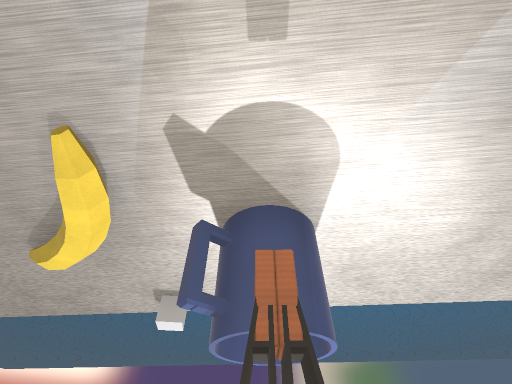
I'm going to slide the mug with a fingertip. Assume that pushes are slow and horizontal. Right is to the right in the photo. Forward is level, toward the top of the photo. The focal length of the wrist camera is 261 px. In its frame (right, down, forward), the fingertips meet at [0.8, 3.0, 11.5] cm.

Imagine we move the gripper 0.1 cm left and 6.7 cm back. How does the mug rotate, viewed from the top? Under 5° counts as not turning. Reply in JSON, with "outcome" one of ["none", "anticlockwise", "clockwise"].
{"outcome": "none"}

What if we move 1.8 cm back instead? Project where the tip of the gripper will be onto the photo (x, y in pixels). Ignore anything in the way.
[271, 280]

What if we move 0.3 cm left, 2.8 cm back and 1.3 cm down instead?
[263, 266]

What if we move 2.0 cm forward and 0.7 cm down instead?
[274, 221]

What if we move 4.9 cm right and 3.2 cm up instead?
[415, 340]

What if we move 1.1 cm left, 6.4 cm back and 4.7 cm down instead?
[251, 249]

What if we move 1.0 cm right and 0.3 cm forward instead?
[296, 257]

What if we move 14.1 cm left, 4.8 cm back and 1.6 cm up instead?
[4, 334]
